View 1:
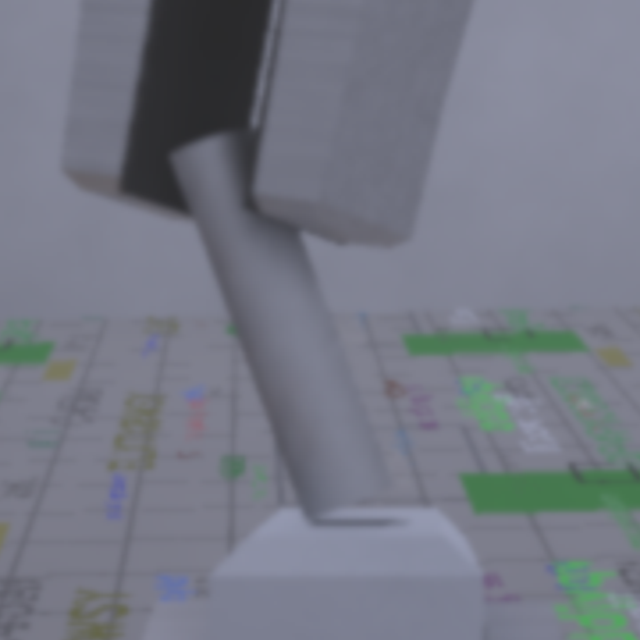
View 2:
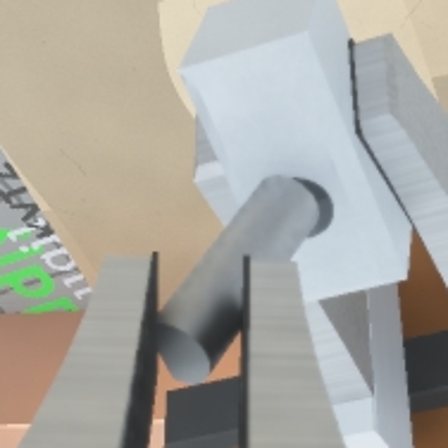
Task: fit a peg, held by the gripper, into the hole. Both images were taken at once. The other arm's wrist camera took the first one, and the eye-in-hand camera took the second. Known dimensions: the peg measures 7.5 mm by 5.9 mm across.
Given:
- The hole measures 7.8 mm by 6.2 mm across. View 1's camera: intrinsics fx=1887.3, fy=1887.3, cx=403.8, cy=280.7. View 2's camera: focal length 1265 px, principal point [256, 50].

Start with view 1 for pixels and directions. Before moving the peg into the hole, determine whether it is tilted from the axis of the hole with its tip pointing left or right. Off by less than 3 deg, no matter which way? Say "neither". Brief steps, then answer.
Tip at [338, 506]
20 mm back along its center line: [227, 206]
If it were straight, that would be at [339, 186]
The difference has a component of 111.8 px left
At about 15.92 px/mm, that's 111.8 / 15.92 = 7.0 mm
Its back end leans asin(7.0 / 20) = 20° that way, so its tip points right
So: right
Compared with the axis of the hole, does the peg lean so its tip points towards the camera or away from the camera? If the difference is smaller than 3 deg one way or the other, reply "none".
none
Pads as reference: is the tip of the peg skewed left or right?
right
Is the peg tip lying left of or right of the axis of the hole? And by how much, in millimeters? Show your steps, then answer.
Tip at [338, 506], hole at [347, 522]
Gap along the axis ≈ 0.9 mm
Pushed straight in, it lands at [338, 520]
Its miss has a component of 8.8 px left
Scale that way ≈ 16.16 px/mm
Offset = 8.8 / 16.16 = 0.5 mm
So: left, 0.5 mm
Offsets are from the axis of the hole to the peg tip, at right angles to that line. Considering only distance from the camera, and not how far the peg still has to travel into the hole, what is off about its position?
It is too far from the camera
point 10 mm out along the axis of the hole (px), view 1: [347, 359]
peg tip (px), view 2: [287, 203]
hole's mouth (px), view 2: [298, 208]
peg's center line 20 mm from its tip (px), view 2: [196, 326]
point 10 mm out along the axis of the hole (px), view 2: [286, 260]
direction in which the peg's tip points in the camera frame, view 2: [0.46, -0.51, 0.73]
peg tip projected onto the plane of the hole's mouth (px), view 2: [288, 198]
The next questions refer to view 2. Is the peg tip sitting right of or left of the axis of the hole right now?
left
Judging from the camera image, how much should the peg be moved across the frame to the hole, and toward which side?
1.3 mm toward the right
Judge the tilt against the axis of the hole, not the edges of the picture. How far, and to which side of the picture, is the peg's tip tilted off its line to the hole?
16° to the right
